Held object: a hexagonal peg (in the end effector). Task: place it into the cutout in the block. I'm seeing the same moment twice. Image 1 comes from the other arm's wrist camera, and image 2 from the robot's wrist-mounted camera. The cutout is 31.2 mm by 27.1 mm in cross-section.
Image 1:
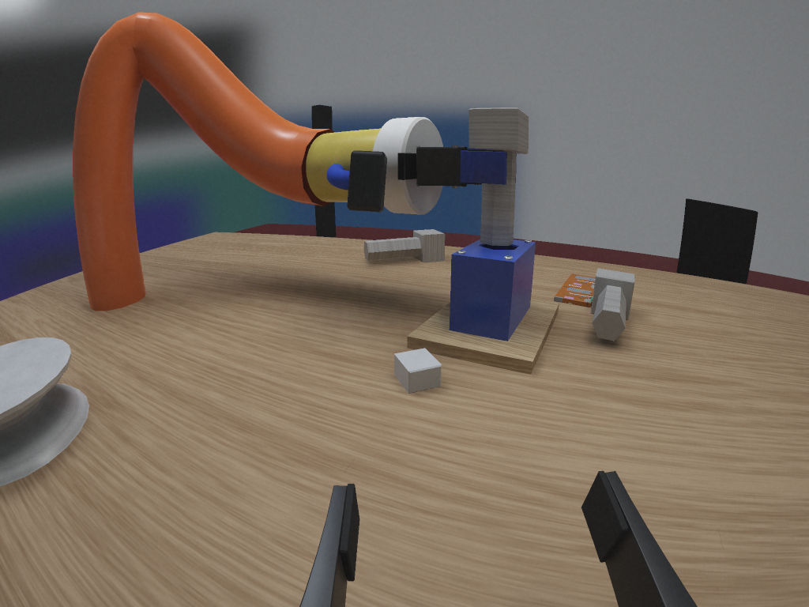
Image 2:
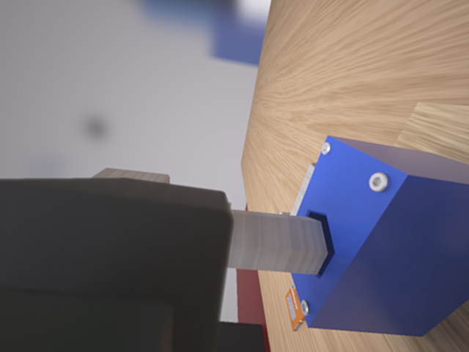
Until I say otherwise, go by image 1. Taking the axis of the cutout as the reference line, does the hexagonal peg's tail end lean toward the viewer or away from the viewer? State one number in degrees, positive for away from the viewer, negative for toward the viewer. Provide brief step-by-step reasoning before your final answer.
If it were straight, the hexagonal peg would be seen about 79° from end-on
It's seen about 81° from end-on
Its tail end leans 81 - 79 = 2° away from the viewer, so its tip points toward the viewer
Answer: 2
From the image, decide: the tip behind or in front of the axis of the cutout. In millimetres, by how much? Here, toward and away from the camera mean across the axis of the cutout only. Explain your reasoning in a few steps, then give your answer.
Image 1: tip at (496, 243), cutout at (499, 245)
Image 2: tip at (311, 243), cutout at (313, 240)
Let g be the gap along the axis, d the offset away from image 1's camera, and s the offset to the right in image 1
s ≈ -2.0 mm
In image 1 it looks 2.0 mm out along the axis: 0.98 g + 0.2 d = 2.0
In image 2 it looks 1.3 mm across the axis (down is positive): 0.88 d - 0.47 s = 1.3
Solving: g = 2.0 mm, d = 0.4 mm
Answer: Behind, 0.4 mm
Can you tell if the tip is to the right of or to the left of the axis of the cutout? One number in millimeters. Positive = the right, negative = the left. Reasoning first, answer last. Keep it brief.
Tip at (496, 243), cutout at (499, 245)
Gap along the axis ≈ 2.0 mm
Pushed straight in, it lands at (496, 245)
Its miss has a component of 2.5 px to the left
Scale that way ≈ 1.25 px/mm
Offset = 2.5 / 1.25 = 2.0 mm
Answer: -2.0
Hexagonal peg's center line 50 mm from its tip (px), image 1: (499, 180)
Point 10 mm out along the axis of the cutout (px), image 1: (499, 233)
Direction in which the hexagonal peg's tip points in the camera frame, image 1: [0.00, 0.95, 0.31]
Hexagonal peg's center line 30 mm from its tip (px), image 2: (250, 237)
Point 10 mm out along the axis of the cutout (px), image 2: (293, 238)
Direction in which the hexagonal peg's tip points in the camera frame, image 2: [0.99, 0.11, 0.07]
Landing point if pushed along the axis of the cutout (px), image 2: (314, 243)
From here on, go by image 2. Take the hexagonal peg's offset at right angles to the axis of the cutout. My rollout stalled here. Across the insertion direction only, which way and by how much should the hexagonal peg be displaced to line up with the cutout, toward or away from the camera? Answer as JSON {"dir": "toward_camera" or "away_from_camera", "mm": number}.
{"dir": "away_from_camera", "mm": 1.6}
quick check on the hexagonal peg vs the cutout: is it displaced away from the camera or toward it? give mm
toward the camera, 1.6 mm
